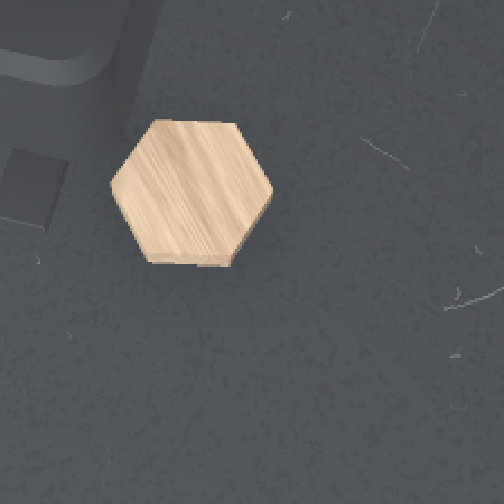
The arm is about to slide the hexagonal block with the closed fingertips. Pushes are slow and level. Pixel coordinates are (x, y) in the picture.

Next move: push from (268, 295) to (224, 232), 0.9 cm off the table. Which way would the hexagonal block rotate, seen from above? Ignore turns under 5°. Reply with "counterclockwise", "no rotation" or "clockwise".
no rotation
